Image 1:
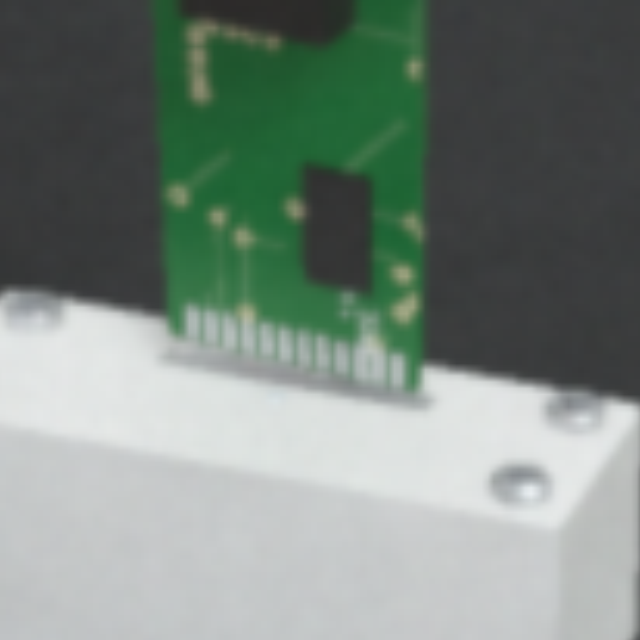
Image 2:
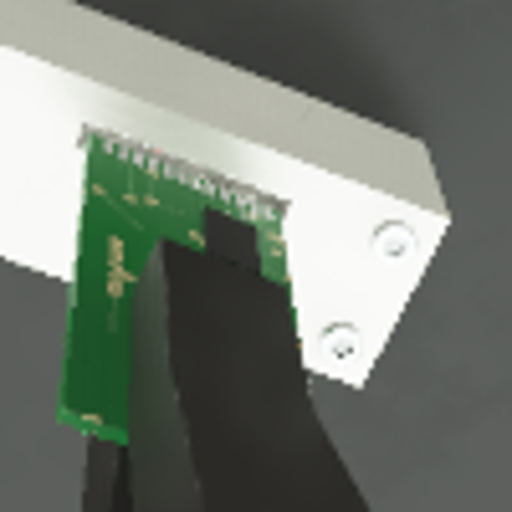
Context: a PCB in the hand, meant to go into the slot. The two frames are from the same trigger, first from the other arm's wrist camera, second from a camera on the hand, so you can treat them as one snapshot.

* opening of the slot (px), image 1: [295, 378]
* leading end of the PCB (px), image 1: [295, 362]
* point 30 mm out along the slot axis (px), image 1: [281, 88]
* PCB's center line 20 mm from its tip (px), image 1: [291, 174]
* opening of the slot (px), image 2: [183, 175]
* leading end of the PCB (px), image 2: [184, 177]
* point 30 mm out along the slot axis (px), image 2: [181, 283]
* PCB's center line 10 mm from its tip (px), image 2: [185, 212]
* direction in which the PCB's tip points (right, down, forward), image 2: [-0.03, -0.47, 0.88]
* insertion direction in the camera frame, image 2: [0.00, -0.45, 0.89]
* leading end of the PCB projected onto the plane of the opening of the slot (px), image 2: [184, 172]
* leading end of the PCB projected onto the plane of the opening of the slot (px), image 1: [296, 376]
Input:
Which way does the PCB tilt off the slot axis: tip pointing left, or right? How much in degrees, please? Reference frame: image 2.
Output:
1° left
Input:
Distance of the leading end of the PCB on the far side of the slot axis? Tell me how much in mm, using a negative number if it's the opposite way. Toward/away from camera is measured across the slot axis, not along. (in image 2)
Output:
-0.3
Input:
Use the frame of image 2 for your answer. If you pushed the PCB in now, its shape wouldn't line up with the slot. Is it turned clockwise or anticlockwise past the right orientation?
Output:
It's turned clockwise past it.
